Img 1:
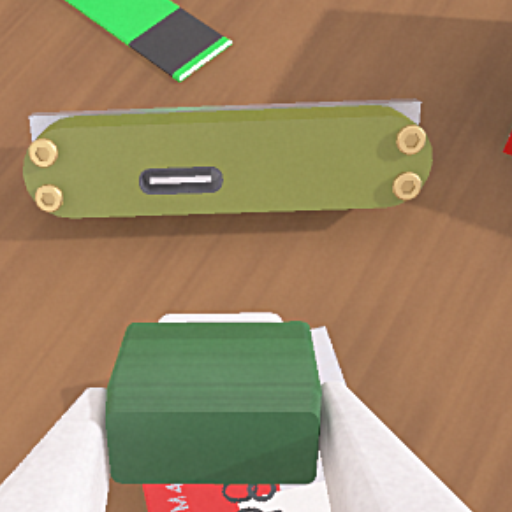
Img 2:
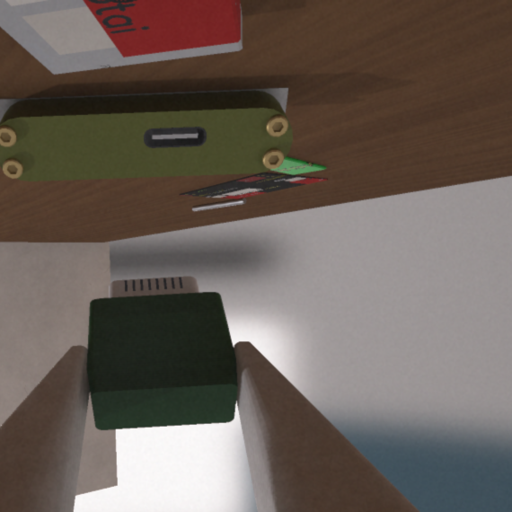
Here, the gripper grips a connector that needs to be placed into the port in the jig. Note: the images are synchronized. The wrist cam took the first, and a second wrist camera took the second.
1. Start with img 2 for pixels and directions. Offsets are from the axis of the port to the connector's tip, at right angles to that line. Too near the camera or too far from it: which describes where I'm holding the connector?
Too near the camera.
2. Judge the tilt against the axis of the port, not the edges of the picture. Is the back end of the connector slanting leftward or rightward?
It slants rightward.
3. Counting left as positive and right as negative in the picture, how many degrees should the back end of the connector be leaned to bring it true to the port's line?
3°
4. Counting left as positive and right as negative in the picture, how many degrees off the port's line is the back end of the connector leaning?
-3°
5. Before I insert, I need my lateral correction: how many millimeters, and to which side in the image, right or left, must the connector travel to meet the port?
7.3 mm, right
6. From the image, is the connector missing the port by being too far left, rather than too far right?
Yes
